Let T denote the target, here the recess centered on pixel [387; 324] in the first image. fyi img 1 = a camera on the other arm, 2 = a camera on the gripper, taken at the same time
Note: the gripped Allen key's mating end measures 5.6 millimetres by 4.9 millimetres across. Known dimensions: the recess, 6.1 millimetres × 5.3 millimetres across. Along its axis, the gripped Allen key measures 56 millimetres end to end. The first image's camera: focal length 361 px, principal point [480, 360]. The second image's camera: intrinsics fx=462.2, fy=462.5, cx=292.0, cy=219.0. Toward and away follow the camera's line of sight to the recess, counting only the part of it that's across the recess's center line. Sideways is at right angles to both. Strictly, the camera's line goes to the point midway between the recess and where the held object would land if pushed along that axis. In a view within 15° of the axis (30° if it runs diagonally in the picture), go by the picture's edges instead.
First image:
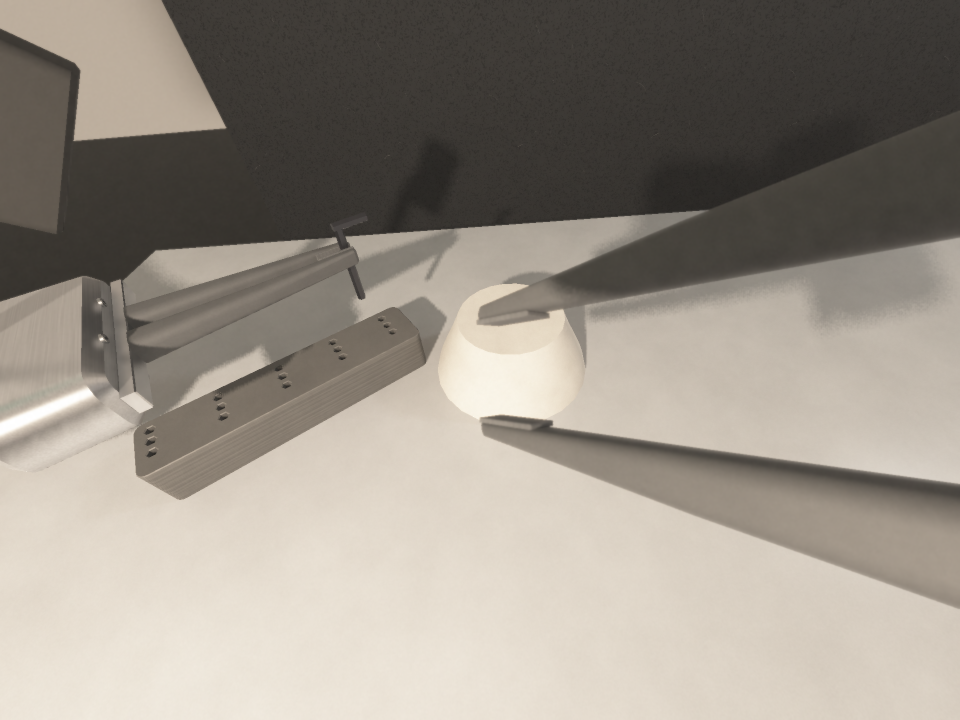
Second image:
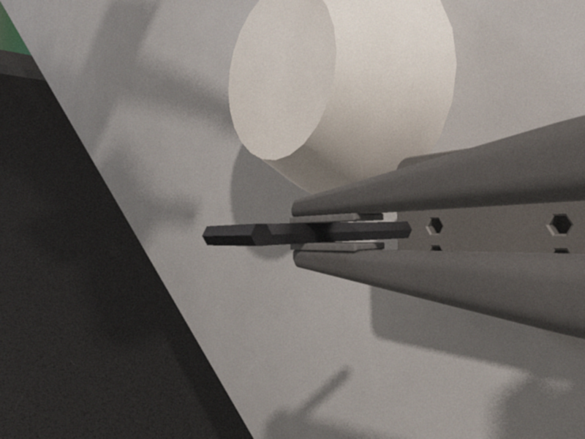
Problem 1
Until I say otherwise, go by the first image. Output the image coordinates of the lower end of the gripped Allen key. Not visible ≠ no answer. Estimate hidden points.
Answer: [362, 297]
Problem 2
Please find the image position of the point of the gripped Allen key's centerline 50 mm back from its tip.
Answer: [338, 231]
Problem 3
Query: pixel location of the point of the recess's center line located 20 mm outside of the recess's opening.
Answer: [380, 304]
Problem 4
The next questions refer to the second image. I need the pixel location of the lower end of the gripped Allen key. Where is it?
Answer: [404, 229]
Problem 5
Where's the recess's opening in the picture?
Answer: [434, 226]
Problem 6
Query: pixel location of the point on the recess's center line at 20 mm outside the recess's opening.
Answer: [399, 228]
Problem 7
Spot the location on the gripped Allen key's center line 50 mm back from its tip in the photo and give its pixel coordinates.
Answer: [266, 234]
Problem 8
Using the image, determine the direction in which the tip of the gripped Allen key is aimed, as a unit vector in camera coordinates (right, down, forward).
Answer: [0.77, -0.01, 0.63]
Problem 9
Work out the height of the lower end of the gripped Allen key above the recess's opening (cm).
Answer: 3.2 cm
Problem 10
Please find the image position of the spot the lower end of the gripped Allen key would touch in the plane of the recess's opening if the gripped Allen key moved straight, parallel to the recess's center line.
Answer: [461, 226]
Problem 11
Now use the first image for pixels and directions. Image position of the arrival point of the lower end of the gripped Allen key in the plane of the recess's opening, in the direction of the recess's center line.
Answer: [374, 330]
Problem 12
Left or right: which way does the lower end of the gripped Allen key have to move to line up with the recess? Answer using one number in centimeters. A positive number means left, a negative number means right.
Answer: -1.0
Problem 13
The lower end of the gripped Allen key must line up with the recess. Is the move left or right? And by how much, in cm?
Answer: Right, 1.0 cm
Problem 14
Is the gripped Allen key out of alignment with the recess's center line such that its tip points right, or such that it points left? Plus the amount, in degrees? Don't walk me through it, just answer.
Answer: Left, 1.3°
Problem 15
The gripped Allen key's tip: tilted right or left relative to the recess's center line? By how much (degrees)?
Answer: Left, 1.3°
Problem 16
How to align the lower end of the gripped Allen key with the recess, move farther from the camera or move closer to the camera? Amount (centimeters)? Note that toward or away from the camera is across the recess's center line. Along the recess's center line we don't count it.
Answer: Farther, 0.2 cm
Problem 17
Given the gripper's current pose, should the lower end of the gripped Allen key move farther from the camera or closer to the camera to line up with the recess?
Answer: Farther
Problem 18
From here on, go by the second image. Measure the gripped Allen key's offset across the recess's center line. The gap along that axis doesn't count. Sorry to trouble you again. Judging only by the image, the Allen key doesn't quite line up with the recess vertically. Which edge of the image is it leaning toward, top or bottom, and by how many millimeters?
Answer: Bottom, 1 mm
